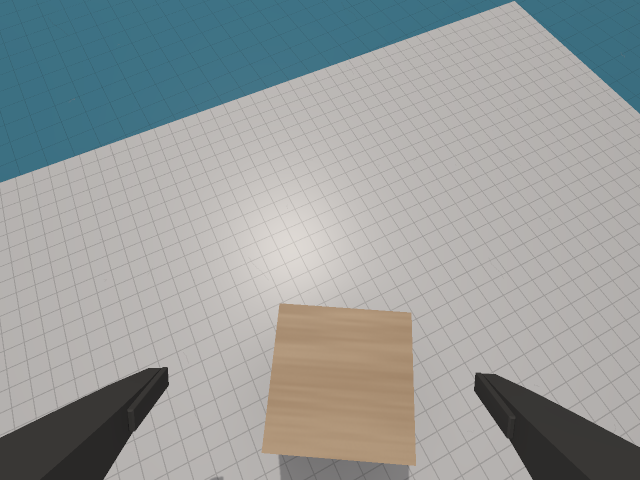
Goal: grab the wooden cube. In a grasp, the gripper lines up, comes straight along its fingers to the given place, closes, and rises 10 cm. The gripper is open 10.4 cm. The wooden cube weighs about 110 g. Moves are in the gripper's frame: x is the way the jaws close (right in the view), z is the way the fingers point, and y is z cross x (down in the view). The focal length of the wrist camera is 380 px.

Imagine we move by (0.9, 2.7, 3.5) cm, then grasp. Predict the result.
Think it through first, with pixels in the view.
Open fingertips: (224, 392) and (459, 396)
Their height above the table: 3.4 cm
Way in: clear.
The fingers overlap it by 3.0 cm from their tips.
Width at the pads: 5.6 cm
Once gripped, the pads press on it head-on.
Weight: about 110 g
Center of mass: (338, 383)
The pads can hold that.
Answer: It's held firmly, and lifts cleanly.

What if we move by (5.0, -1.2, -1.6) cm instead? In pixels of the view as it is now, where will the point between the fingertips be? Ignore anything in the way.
(490, 372)

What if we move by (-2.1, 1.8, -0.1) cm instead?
(258, 425)
